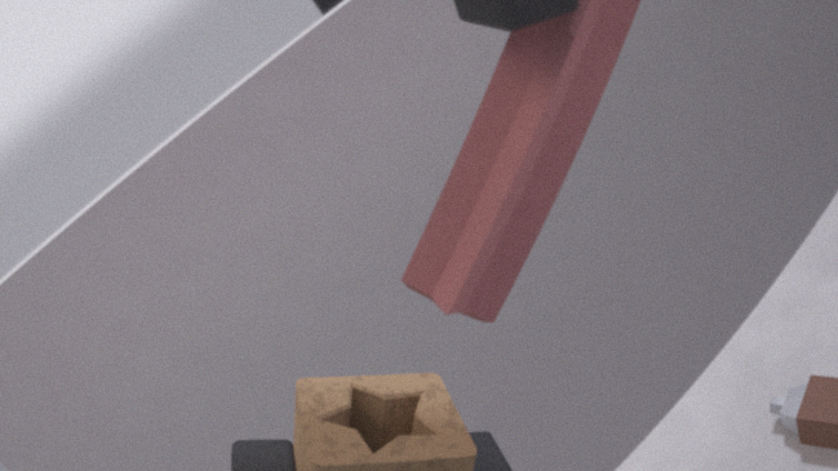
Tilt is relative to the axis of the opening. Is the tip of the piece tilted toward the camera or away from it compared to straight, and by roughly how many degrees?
Toward the camera, 6.6°

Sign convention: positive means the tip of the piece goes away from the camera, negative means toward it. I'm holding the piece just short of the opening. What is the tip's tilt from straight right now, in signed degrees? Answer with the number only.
-6.6

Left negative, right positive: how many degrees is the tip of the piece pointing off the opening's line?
-19.6°

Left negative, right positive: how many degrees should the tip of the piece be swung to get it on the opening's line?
19.6°

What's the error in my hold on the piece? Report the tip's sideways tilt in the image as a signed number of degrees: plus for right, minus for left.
-19.6°

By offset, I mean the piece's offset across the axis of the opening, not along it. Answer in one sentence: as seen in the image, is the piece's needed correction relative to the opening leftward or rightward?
Its needed correction is leftward.

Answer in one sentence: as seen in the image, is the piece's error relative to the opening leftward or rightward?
Its error is rightward.

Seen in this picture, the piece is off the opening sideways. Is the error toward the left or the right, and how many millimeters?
Toward the right, 7.2 mm
